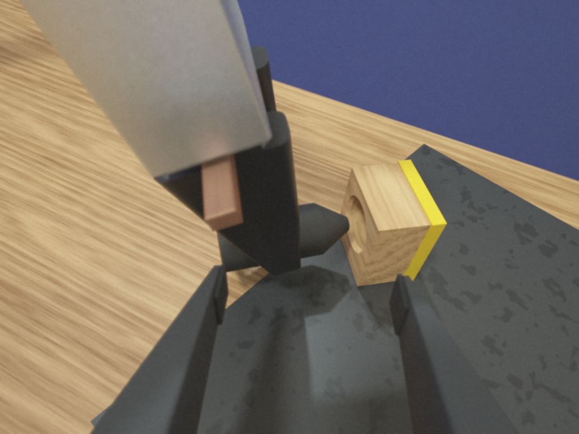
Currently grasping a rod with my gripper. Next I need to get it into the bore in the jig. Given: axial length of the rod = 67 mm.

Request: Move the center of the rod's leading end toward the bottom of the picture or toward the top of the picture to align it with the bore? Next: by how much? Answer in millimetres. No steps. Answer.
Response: 1 mm down

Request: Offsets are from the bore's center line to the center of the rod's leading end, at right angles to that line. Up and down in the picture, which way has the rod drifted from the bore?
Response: Up

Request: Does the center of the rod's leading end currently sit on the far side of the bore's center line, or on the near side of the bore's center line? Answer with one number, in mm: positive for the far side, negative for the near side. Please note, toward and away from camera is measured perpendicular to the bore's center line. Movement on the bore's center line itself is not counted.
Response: -5

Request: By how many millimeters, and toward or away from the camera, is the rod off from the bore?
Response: 5 mm toward the camera.

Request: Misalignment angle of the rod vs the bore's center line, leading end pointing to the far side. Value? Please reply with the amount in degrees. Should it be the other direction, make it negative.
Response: 3

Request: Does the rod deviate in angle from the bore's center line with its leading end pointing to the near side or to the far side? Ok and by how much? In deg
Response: 3 deg to the far side

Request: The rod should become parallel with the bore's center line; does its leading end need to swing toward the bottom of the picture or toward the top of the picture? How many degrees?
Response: 3 deg down

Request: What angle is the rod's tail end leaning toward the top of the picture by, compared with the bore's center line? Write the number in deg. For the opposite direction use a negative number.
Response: -3
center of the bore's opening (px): (355, 224)
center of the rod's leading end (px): (346, 223)
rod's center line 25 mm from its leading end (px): (301, 231)
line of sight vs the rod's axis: 69 deg

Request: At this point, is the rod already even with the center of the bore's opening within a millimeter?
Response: no
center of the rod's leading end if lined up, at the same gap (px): (344, 225)
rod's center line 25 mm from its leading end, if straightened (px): (300, 228)
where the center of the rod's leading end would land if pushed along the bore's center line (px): (358, 222)
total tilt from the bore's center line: 4 deg
